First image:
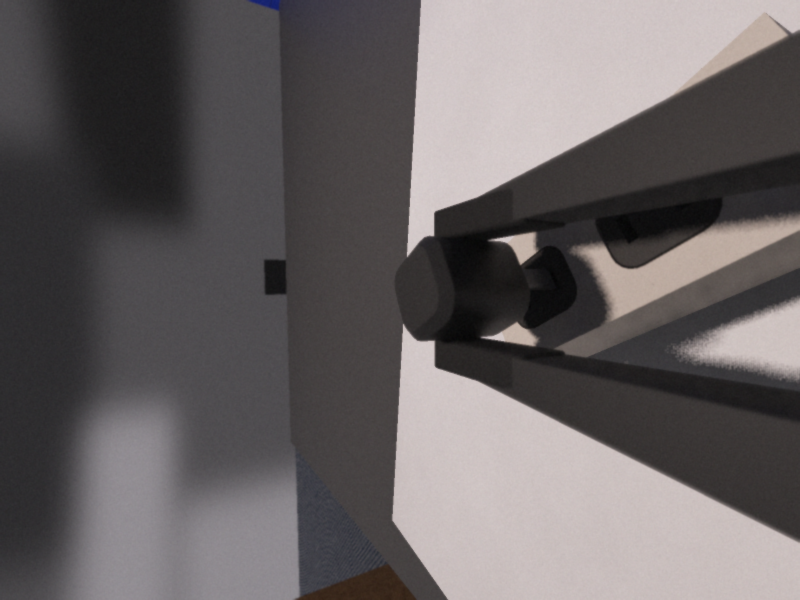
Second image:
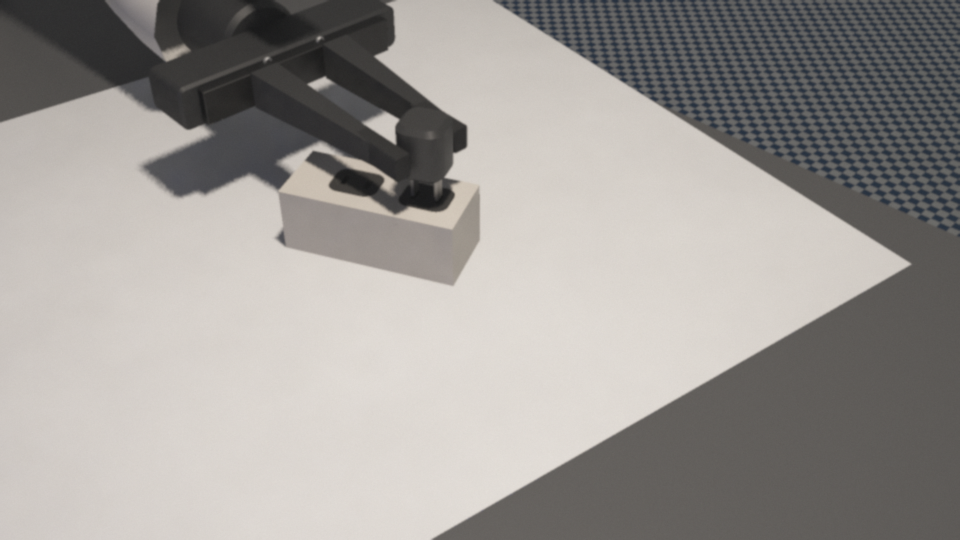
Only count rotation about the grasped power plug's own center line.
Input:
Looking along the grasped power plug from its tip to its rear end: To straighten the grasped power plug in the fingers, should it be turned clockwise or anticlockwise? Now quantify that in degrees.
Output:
28° anticlockwise

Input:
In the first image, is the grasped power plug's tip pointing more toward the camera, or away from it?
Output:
away
